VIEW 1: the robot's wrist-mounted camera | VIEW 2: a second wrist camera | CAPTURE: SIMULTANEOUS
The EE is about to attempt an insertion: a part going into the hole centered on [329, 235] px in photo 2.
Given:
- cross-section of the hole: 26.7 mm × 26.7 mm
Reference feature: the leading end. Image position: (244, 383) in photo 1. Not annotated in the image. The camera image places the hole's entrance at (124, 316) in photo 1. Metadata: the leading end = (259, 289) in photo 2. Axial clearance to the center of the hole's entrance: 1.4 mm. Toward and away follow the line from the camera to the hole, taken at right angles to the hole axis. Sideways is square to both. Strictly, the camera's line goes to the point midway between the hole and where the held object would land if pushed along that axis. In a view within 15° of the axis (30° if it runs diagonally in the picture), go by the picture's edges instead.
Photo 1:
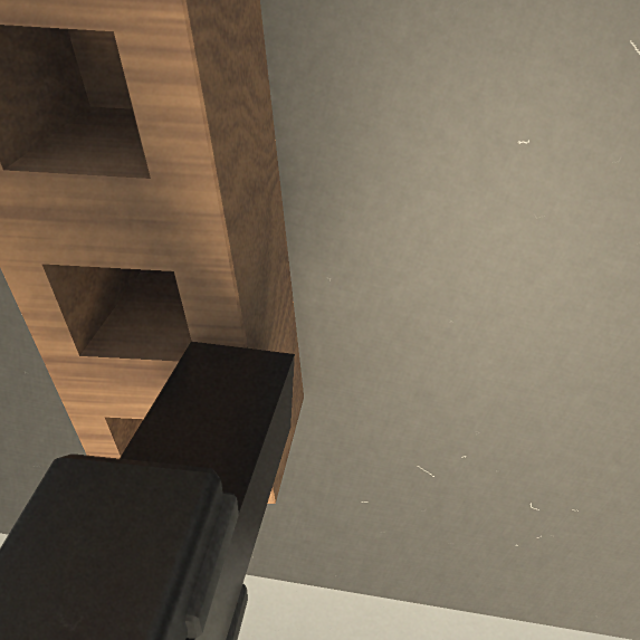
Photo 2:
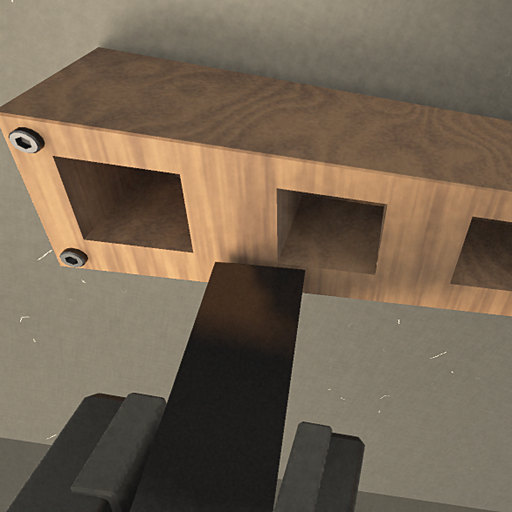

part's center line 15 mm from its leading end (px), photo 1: (221, 434)
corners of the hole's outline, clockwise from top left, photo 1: (41, 264), (174, 271), (197, 362), (79, 356)
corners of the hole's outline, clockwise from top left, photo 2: (276, 188), (387, 204), (375, 274), (277, 263)
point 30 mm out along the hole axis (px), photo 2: (303, 336)
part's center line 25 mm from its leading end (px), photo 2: (240, 374)
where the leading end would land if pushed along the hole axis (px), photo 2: (260, 285)
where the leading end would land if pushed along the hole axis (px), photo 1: (246, 378)
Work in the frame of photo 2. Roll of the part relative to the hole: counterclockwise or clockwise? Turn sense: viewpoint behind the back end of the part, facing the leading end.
clockwise
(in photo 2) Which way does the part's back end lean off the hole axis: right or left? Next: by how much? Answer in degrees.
7 degrees right
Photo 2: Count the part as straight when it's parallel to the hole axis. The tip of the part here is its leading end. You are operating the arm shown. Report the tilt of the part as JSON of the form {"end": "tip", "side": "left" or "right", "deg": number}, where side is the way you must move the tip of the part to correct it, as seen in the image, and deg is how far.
{"end": "tip", "side": "right", "deg": 7}
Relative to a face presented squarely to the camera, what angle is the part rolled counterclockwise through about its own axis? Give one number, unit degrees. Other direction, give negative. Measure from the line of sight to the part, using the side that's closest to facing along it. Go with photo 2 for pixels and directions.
4
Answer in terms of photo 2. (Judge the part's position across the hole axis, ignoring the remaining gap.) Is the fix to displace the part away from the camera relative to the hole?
No
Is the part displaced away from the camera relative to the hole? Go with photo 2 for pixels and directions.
Yes
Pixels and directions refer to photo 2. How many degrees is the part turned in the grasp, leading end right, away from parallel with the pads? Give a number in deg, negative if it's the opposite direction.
-10
